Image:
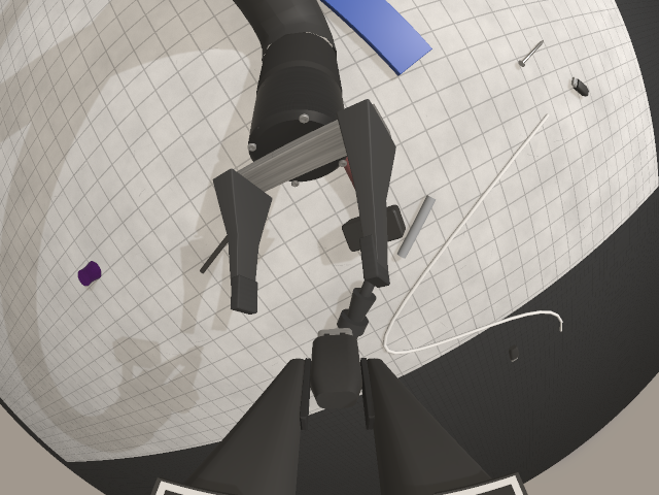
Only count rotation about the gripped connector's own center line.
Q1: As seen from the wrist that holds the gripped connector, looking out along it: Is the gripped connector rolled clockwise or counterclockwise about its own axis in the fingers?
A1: Counterclockwise
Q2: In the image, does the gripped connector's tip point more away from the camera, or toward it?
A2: Away
